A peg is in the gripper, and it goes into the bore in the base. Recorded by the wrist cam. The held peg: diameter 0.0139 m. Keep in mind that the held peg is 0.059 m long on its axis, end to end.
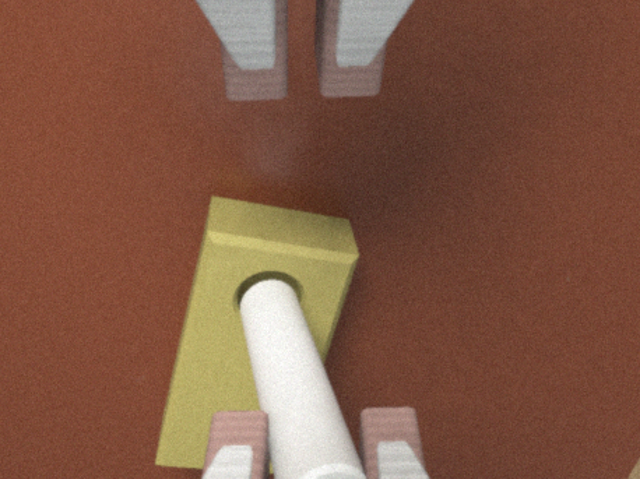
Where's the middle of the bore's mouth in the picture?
(269, 301)
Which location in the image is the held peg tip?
(268, 304)
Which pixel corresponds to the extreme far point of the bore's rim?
(270, 327)
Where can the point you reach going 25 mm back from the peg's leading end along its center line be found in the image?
(287, 368)
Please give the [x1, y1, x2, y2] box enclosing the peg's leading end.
[243, 281, 293, 326]
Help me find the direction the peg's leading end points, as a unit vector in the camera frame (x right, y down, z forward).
[-0.27, -0.26, 0.93]
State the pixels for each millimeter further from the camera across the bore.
3.3
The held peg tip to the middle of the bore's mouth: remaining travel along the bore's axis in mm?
2.2 mm
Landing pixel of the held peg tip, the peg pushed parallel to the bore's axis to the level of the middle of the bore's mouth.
(268, 298)
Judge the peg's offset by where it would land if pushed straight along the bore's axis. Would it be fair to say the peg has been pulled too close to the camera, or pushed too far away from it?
pulled
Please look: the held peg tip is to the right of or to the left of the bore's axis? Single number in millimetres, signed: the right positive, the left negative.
-0.3
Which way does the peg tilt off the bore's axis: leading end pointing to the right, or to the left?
Left
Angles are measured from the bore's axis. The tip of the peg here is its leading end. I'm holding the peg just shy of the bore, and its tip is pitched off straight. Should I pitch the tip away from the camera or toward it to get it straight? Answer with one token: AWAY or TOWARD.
TOWARD
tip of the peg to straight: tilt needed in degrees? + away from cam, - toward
-6.2°
